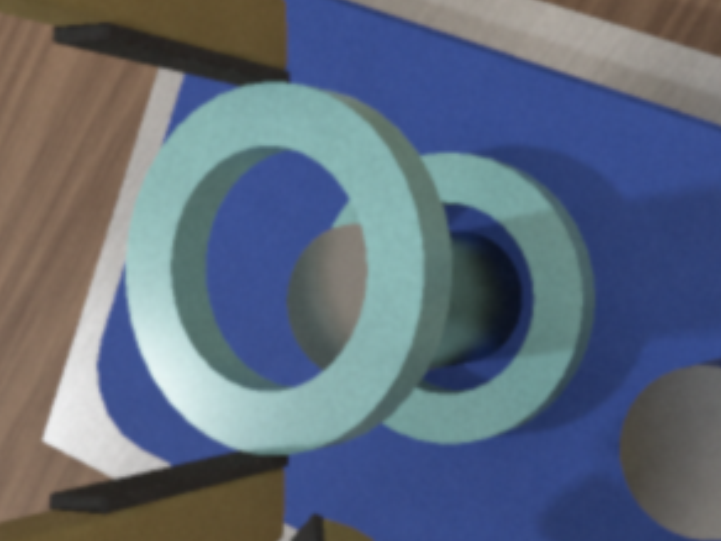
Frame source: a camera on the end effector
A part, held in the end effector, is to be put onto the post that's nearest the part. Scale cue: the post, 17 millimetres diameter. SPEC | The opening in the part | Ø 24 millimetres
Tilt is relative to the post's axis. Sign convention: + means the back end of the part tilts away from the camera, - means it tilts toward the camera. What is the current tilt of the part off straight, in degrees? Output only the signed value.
+7

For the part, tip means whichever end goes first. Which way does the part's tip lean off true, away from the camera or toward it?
Toward

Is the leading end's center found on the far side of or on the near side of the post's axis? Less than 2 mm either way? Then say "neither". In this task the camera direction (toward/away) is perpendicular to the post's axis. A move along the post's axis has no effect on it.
neither

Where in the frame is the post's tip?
[355, 301]

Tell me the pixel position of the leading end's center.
[298, 268]

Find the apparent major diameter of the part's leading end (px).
359 px

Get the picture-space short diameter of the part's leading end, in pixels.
290 px

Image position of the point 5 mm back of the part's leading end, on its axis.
[267, 268]

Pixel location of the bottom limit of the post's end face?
[356, 380]

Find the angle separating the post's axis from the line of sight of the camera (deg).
27 deg

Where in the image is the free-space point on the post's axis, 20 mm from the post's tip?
[259, 306]

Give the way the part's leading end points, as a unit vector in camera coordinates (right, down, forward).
[0.50, 0.00, 0.87]

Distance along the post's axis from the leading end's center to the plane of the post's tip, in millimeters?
11.7 mm

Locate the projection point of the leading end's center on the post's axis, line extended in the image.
[301, 304]

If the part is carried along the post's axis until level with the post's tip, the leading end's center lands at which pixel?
[351, 268]
